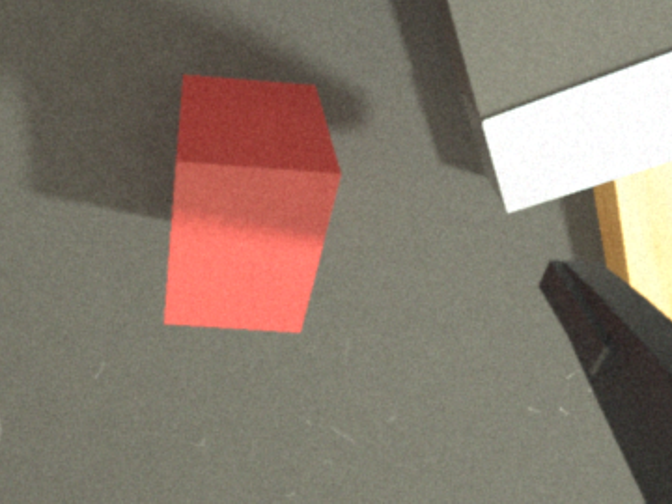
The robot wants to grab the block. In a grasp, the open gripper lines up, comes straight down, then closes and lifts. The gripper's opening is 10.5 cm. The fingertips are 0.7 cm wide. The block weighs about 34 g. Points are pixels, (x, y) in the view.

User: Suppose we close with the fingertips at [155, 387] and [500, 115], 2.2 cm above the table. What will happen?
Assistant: It slips out as the fingers close.
